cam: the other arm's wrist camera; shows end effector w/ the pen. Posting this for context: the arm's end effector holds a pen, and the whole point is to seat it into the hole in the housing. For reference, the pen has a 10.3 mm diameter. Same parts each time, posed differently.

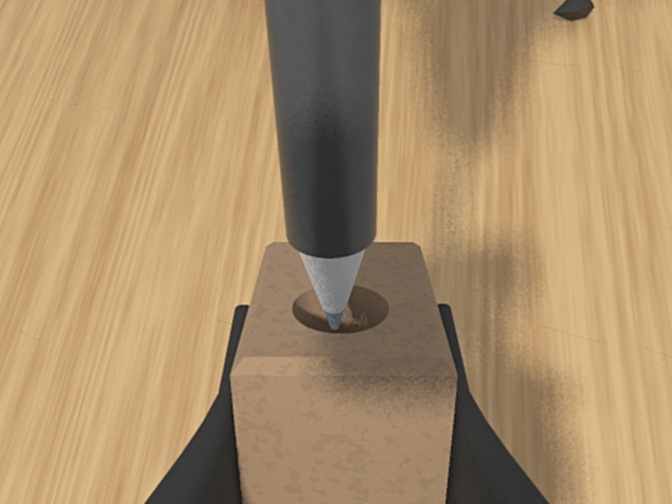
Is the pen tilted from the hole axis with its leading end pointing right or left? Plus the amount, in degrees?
1 degree right
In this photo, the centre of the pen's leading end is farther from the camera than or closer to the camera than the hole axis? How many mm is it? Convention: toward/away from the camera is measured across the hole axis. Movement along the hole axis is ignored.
5.3 mm closer

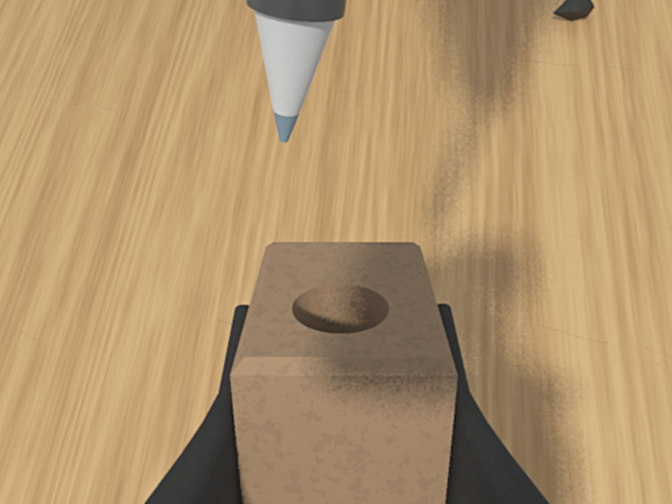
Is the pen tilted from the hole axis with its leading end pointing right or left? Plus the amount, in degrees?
7 degrees left
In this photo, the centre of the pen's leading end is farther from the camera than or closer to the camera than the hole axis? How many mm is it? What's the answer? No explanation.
0.8 mm closer

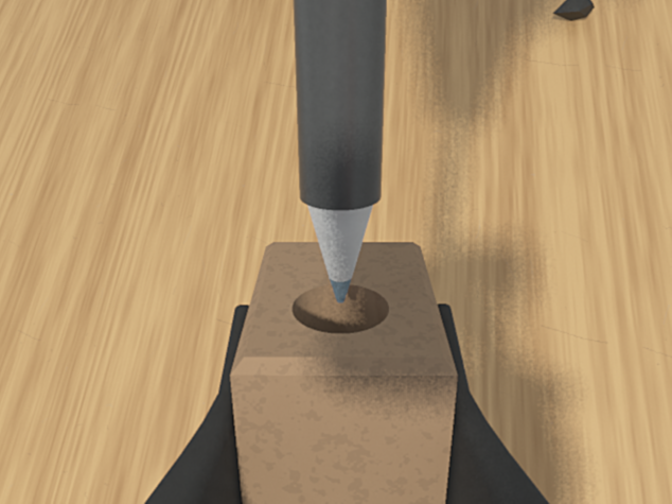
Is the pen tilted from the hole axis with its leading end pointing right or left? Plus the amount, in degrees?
0 degrees
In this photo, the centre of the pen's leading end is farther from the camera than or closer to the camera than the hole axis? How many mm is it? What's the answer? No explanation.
0.0 mm

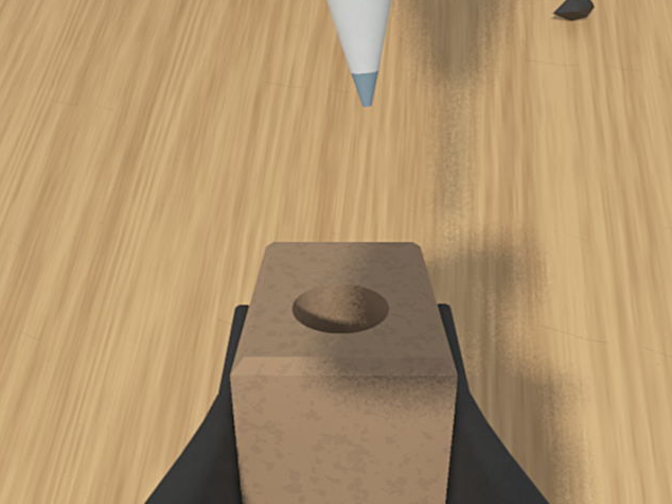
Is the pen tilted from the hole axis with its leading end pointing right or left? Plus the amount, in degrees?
5 degrees right
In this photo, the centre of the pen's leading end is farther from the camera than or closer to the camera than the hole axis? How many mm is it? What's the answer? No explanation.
3.0 mm closer

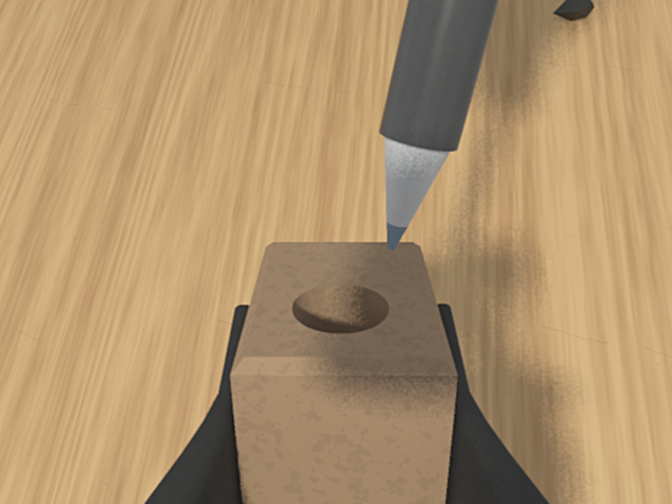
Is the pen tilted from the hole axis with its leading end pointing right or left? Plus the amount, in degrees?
11 degrees left
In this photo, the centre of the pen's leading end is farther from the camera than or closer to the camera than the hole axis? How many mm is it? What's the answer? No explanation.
3.5 mm farther

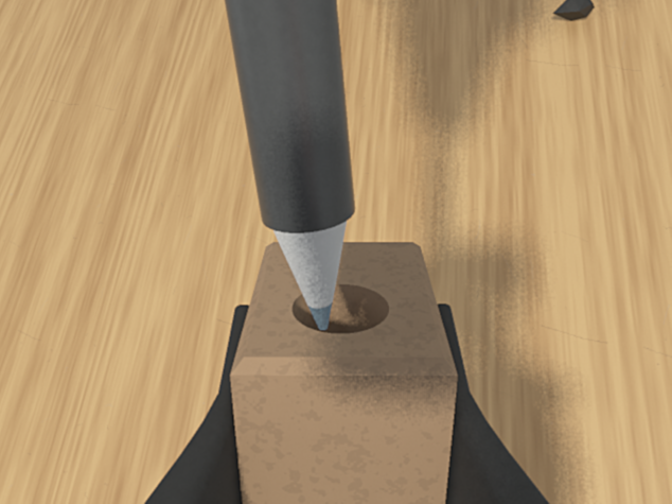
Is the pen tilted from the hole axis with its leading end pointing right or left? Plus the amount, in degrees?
5 degrees right
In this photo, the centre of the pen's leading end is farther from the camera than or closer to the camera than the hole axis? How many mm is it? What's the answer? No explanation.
9.5 mm closer

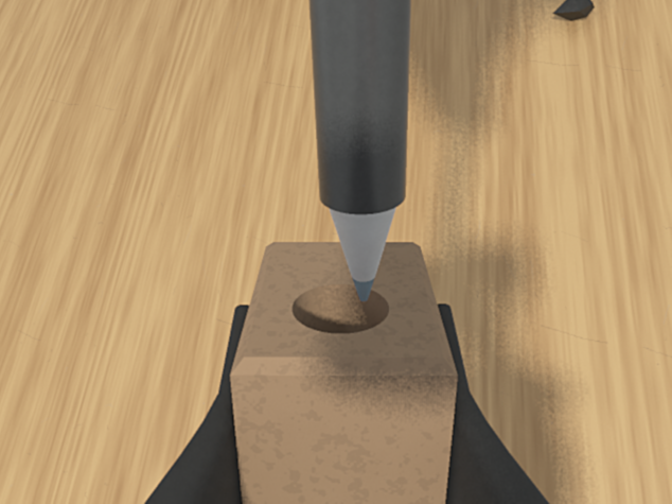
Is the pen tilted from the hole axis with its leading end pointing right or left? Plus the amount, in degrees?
2 degrees right
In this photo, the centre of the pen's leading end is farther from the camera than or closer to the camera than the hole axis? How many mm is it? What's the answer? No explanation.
2.0 mm closer

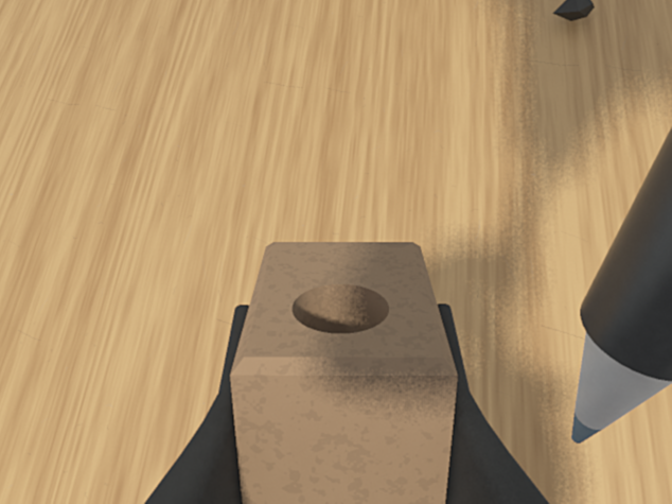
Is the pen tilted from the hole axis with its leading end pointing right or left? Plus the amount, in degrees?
9 degrees left
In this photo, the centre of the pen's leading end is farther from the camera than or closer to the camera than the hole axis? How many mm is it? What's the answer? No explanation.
20.6 mm closer
